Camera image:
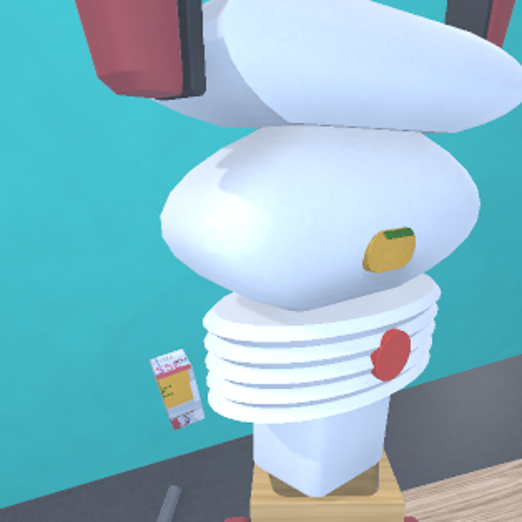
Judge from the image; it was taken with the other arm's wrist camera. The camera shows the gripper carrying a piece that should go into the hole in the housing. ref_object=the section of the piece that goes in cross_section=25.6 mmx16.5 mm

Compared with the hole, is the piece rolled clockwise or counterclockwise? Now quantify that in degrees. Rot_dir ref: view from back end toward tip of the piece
39° counterclockwise
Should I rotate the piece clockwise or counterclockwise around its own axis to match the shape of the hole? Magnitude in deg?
39° clockwise
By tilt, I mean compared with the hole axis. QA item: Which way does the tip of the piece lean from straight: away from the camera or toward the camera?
The tip leans 5° away from the camera.
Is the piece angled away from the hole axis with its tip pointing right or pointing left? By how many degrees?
2° left
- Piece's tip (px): (323, 458)
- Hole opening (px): (322, 470)
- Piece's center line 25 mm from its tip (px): (331, 349)
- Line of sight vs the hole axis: 55°
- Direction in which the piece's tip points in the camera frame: [-0.01, 0.91, 0.42]
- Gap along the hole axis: 3 mm
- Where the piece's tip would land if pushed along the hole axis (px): (323, 470)
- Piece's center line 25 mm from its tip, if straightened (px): (325, 344)
